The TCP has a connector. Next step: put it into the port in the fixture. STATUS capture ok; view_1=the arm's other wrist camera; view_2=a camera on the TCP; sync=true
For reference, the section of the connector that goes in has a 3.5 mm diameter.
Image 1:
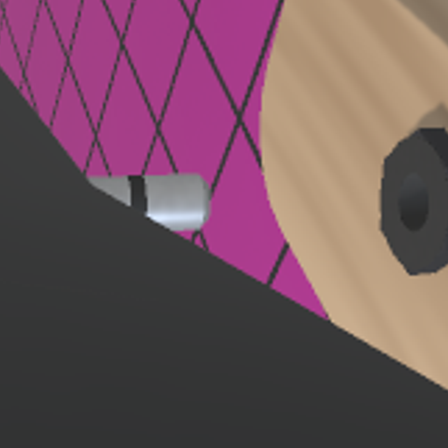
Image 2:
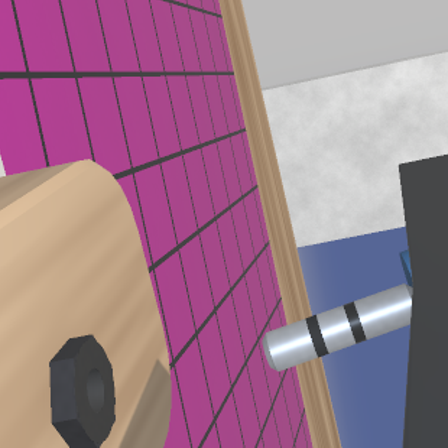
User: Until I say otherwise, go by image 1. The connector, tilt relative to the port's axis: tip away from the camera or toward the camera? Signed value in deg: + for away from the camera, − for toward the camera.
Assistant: -10
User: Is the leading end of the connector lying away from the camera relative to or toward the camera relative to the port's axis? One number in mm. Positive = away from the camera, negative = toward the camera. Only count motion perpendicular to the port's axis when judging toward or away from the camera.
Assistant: 0.9
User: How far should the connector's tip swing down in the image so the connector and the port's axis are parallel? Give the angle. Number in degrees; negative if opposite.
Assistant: -1
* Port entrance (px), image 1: (414, 202)
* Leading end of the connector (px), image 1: (206, 201)
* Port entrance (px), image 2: (95, 390)
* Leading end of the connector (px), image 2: (266, 354)
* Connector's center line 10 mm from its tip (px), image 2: (374, 315)
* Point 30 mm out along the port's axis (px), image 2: (432, 327)
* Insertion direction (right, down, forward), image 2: [-0.98, 0.20, 0.07]
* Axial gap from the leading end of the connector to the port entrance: 15.2 mm
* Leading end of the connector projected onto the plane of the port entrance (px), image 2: (100, 385)
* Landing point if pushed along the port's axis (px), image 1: (406, 188)
